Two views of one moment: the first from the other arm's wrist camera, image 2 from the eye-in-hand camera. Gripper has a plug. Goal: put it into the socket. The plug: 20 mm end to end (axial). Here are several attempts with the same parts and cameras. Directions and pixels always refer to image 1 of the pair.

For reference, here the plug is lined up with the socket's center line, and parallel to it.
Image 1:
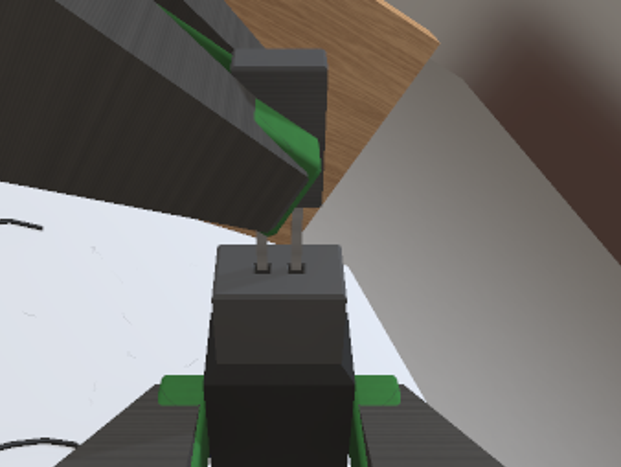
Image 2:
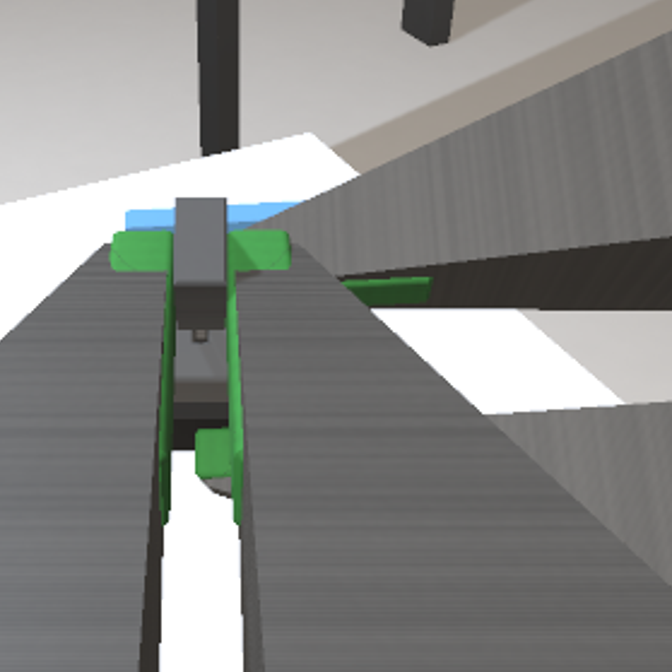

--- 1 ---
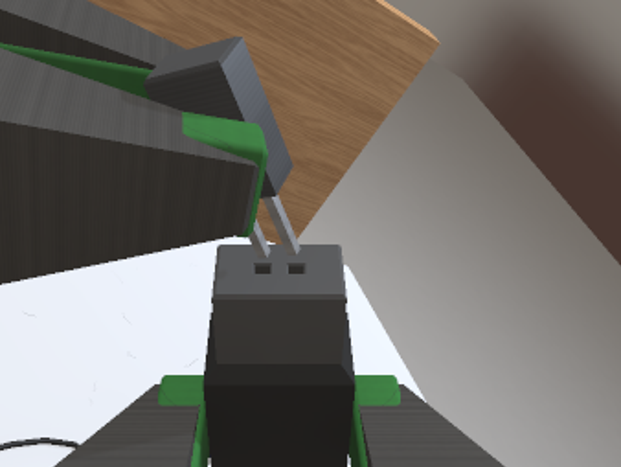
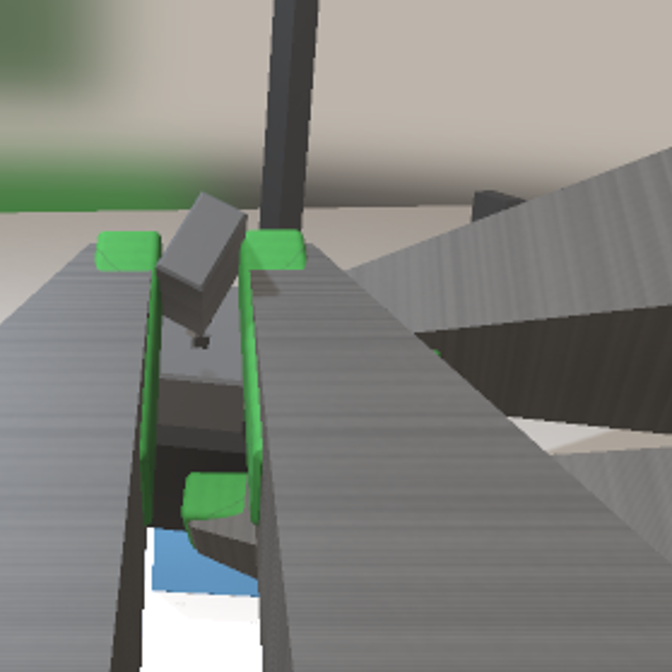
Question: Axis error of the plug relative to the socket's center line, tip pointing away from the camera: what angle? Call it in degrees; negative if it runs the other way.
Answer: 2
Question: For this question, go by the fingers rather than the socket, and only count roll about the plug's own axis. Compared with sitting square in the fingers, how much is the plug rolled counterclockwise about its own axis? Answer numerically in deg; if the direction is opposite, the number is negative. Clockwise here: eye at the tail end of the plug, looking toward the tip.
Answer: -29
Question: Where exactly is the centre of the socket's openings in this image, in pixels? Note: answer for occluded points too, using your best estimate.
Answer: x=279, y=268
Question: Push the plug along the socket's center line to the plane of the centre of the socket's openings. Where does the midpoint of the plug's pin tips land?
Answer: x=279, y=267

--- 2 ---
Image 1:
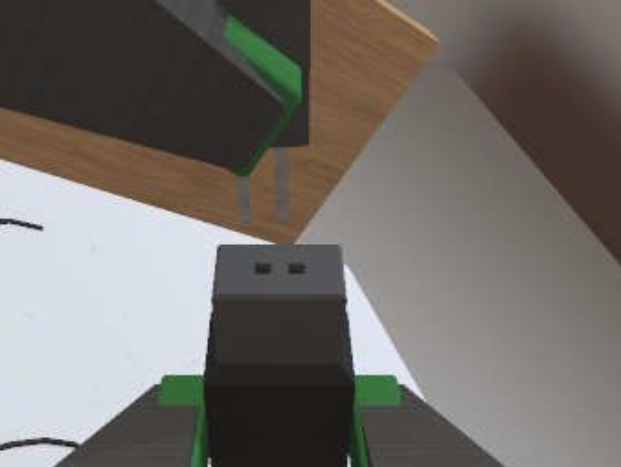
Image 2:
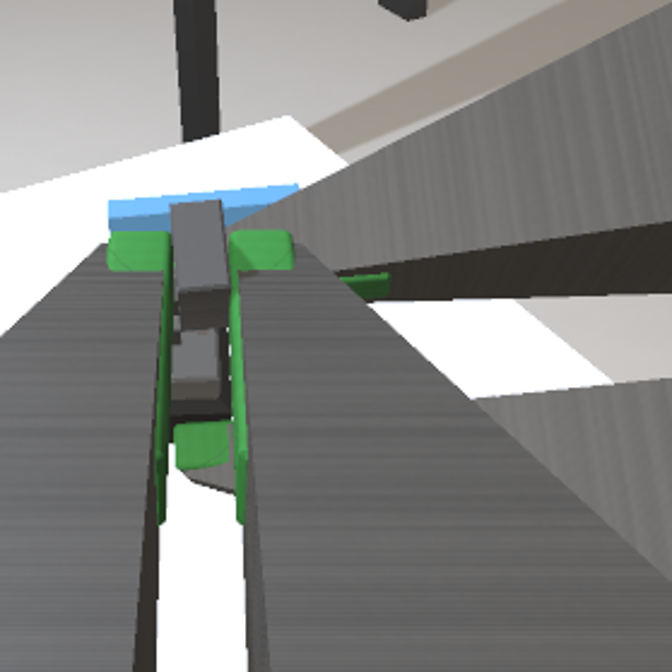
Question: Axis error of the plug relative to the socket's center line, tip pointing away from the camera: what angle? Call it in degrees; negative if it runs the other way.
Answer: 0
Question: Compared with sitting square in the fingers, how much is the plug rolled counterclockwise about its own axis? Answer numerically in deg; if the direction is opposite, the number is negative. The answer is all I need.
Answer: 6
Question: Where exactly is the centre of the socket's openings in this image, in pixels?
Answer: x=279, y=268
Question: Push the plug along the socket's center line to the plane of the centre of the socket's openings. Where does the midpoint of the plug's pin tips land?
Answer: x=265, y=284

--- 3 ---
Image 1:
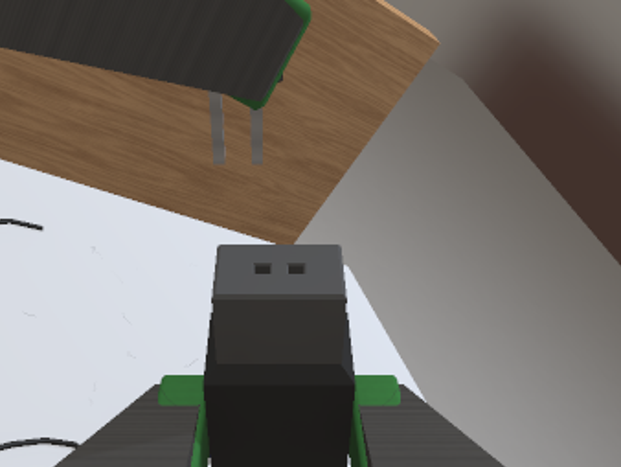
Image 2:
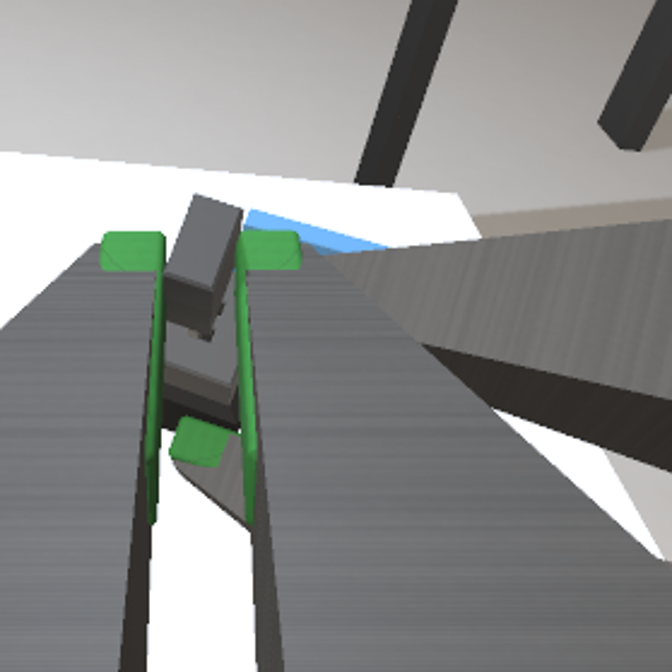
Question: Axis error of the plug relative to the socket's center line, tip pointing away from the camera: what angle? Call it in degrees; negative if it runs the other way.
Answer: 1
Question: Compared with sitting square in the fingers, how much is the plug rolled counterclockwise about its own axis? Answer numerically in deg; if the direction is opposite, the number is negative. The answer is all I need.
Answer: -19
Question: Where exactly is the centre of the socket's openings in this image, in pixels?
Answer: x=279, y=268
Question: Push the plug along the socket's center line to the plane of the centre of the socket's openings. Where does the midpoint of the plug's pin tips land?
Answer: x=242, y=267

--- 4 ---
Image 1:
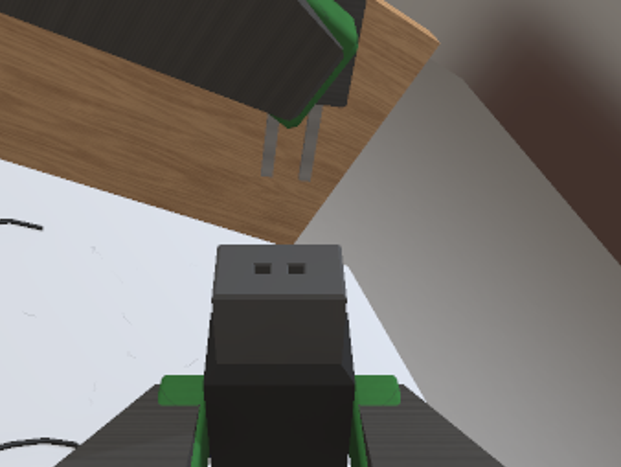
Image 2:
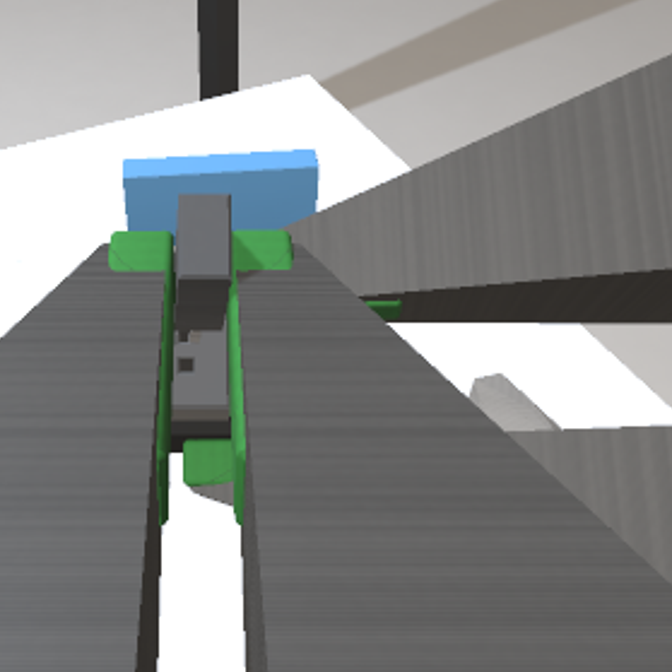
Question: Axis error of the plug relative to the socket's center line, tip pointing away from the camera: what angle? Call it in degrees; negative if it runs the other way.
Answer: 3
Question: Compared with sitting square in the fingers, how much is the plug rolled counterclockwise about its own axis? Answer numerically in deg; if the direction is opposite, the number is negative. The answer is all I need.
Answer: 0
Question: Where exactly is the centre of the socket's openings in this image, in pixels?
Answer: x=279, y=268
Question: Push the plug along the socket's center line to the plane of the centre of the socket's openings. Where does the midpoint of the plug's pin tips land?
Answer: x=285, y=273
